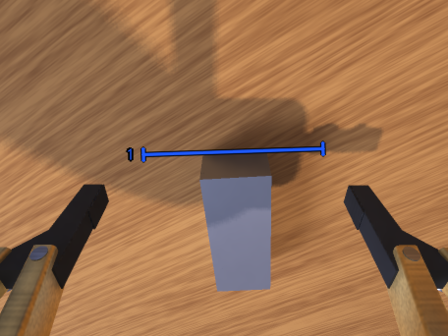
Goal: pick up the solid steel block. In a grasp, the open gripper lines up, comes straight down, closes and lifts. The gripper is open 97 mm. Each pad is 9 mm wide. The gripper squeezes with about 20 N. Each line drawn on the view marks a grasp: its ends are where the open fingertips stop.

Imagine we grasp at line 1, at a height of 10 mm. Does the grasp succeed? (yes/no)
no
